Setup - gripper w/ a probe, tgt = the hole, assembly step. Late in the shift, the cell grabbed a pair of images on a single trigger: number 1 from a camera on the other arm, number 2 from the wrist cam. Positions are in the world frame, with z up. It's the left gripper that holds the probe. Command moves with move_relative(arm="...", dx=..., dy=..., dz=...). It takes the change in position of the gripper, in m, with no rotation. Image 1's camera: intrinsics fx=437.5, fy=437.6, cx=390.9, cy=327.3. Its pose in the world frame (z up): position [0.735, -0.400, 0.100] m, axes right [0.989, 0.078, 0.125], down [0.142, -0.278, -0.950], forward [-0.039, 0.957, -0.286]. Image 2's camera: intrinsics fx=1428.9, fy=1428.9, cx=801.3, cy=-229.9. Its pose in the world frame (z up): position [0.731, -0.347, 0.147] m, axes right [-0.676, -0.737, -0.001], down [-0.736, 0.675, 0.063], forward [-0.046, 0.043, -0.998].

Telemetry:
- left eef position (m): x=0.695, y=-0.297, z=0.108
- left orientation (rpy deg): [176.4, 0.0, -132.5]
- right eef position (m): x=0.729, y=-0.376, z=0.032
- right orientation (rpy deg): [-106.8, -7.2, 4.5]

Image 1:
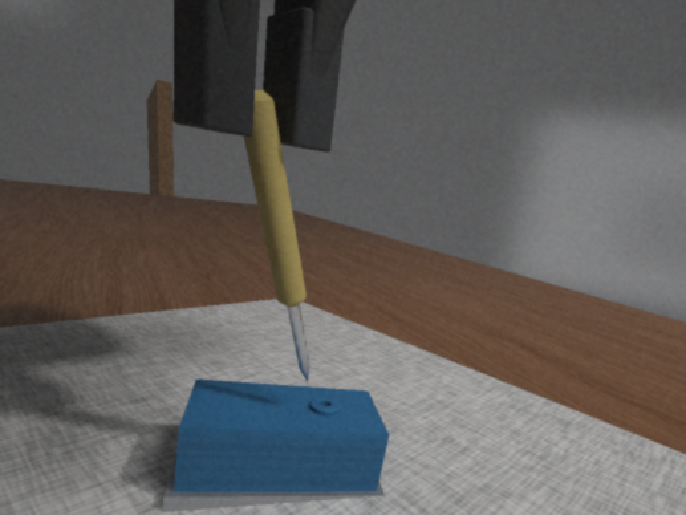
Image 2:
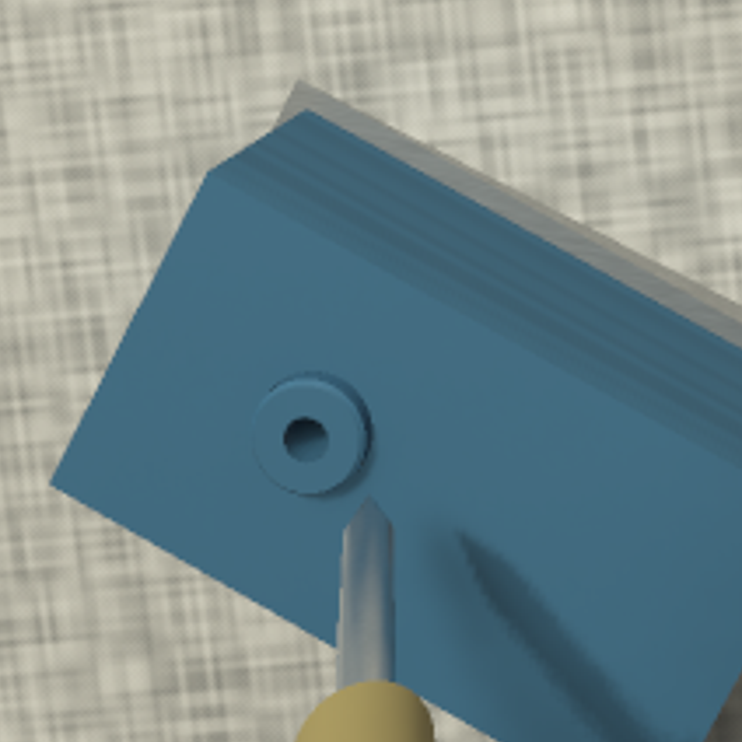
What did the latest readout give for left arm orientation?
[176.4, 0.0, -132.5]
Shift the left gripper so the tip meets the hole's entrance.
move_relative(arm="left", dx=0.005, dy=0.007, dz=-0.010)
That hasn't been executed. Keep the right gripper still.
move_relative(arm="right", dx=0.000, dy=0.000, dz=0.000)
